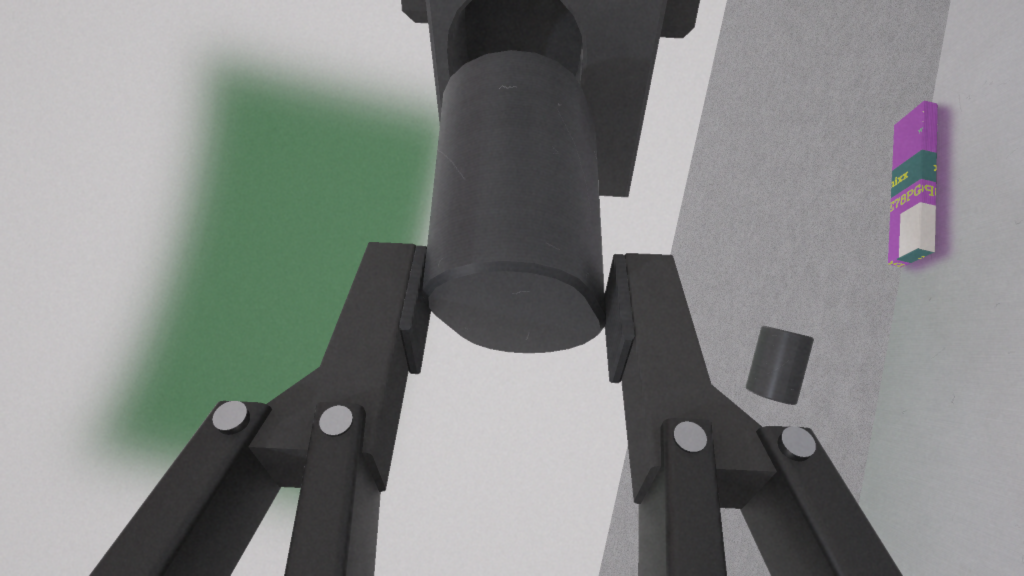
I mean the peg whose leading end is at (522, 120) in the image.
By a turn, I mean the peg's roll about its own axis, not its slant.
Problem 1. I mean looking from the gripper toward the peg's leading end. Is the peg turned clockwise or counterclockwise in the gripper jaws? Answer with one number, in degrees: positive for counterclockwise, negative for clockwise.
21
